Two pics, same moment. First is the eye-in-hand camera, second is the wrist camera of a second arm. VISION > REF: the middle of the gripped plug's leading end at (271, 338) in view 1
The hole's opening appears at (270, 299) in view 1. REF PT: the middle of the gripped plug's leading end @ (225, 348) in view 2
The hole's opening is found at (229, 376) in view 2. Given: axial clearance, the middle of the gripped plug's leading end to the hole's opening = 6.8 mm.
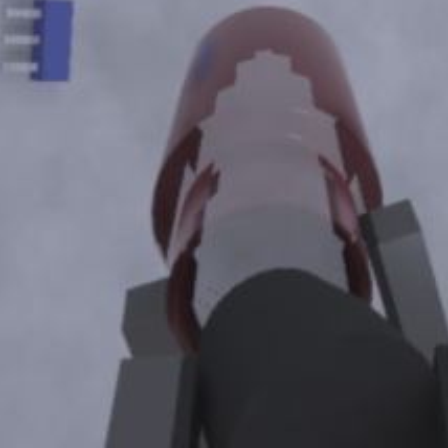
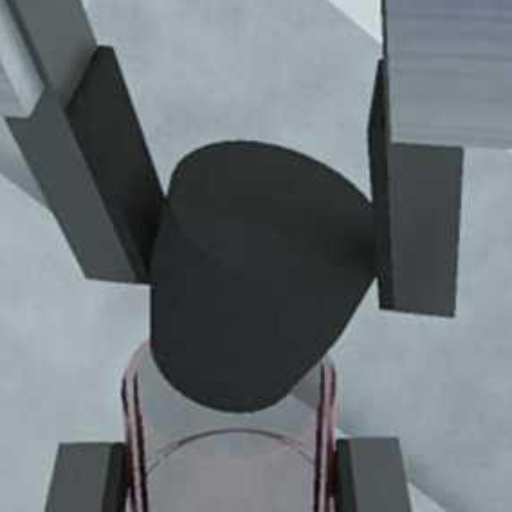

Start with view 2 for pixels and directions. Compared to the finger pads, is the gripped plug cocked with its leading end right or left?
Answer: Left

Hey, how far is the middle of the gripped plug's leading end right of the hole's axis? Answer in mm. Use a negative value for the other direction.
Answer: -1

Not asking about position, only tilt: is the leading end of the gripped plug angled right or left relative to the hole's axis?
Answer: Left

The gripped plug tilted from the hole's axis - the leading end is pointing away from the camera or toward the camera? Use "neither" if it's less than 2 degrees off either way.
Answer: Away

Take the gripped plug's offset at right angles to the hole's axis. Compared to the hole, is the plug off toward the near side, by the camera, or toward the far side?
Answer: Toward the near side, 2 mm.

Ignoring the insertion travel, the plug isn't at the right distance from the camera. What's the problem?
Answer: It's too close to the camera.
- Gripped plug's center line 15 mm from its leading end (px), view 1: (309, 399)
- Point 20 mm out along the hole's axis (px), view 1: (271, 378)
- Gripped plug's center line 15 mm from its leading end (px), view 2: (257, 267)
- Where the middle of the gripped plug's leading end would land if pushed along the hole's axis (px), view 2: (225, 387)
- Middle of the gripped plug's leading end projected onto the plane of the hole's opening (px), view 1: (270, 313)
